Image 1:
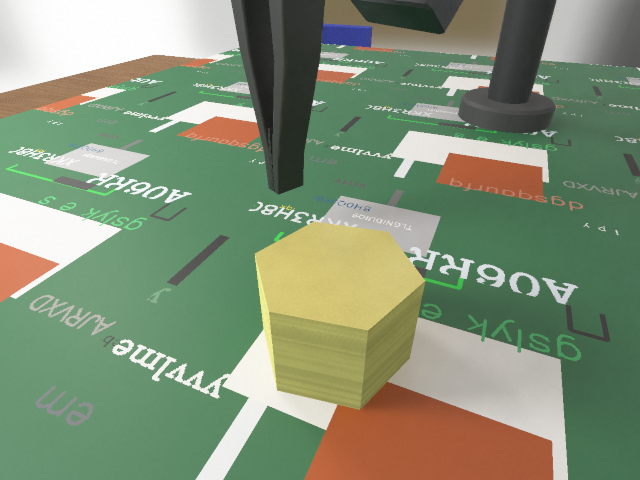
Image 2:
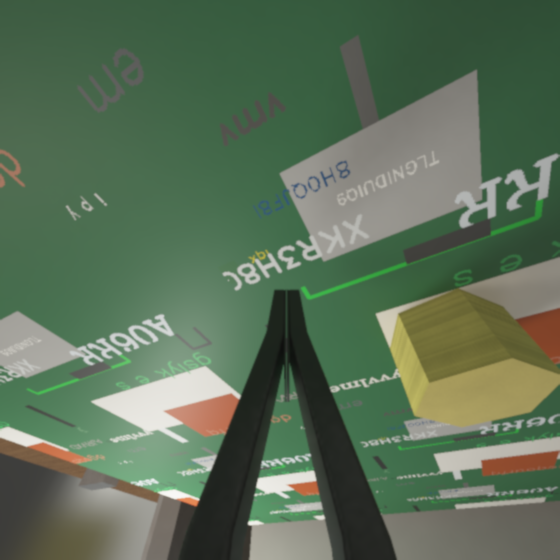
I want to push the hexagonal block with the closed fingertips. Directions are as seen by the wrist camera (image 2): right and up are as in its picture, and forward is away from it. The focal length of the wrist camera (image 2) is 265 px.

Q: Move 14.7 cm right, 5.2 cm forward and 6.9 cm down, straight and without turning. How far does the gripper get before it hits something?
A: About 6.4 cm
